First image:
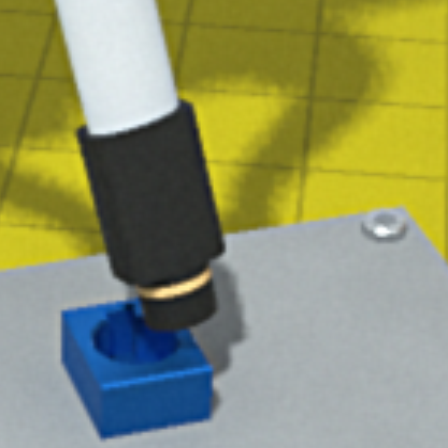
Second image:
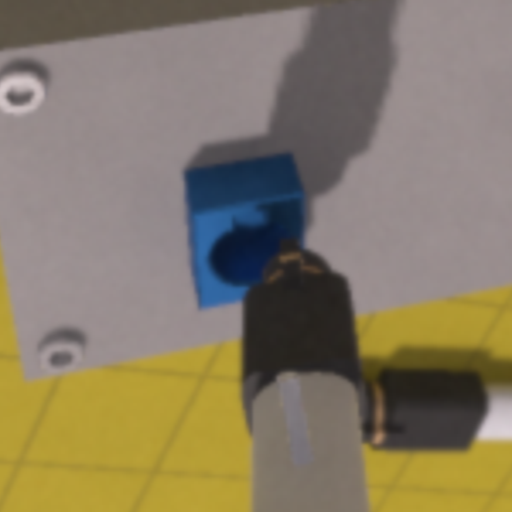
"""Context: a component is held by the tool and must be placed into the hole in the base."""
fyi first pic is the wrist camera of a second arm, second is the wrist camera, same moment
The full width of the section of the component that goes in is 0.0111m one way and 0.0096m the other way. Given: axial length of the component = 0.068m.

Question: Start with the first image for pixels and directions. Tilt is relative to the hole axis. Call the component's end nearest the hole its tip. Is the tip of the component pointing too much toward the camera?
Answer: Yes
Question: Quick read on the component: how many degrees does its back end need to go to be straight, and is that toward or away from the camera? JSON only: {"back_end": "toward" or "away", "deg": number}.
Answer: {"back_end": "toward", "deg": 13}
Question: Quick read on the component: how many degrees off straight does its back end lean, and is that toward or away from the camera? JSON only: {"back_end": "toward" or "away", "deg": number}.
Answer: {"back_end": "away", "deg": 13}
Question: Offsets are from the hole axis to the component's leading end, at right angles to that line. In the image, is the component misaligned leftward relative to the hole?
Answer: No
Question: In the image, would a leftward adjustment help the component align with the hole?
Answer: Yes
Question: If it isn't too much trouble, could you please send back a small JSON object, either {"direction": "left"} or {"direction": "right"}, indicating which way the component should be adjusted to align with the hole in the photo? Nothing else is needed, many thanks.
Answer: {"direction": "left"}
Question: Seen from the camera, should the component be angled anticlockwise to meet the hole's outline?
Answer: No
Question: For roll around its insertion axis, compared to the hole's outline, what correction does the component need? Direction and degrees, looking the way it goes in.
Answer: Clockwise 7°
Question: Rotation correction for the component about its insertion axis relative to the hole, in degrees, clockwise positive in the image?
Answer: +7
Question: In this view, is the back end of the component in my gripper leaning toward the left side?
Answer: Yes
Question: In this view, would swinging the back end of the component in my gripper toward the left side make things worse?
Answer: Yes
